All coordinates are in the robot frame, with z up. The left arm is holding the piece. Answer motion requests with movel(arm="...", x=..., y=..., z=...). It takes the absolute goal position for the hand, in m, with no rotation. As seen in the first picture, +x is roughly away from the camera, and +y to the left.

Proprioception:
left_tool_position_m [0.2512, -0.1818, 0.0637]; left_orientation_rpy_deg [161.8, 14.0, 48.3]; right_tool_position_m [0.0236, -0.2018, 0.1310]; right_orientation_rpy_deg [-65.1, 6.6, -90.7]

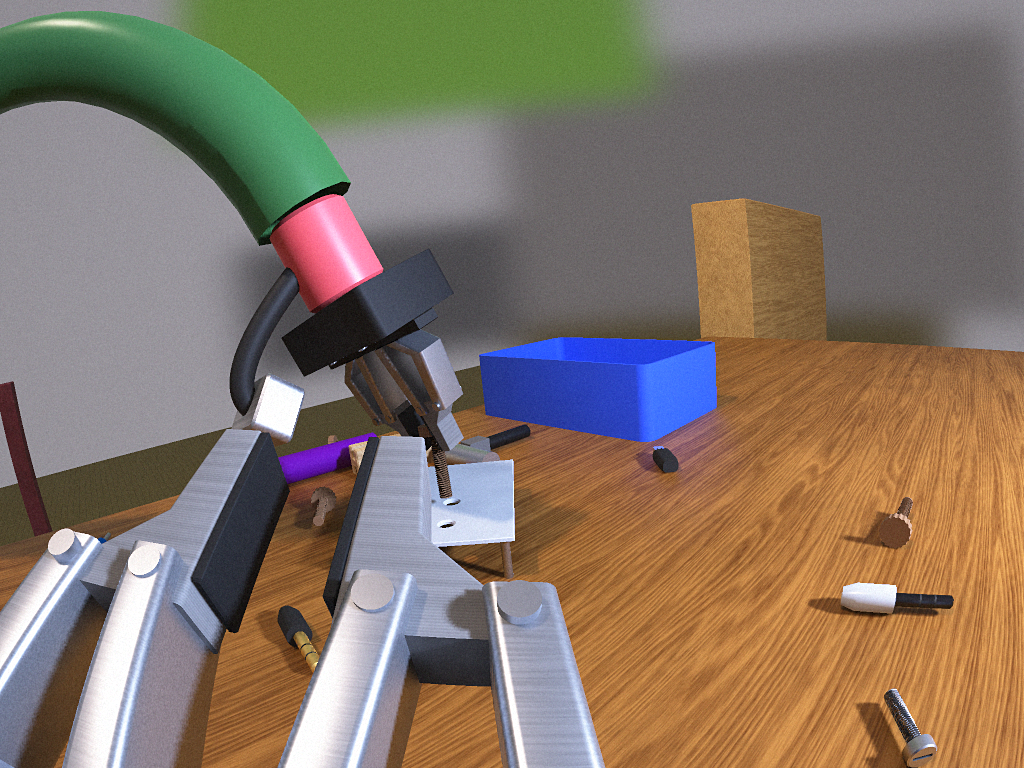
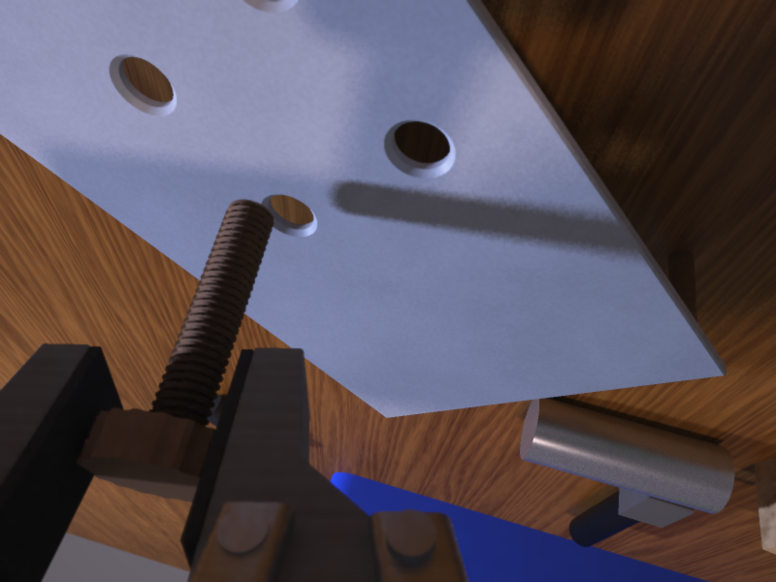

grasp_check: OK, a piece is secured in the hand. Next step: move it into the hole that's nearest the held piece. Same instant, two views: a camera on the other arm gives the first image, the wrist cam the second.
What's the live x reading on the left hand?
0.2512 m
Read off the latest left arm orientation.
[161.8, 14.0, 48.3]
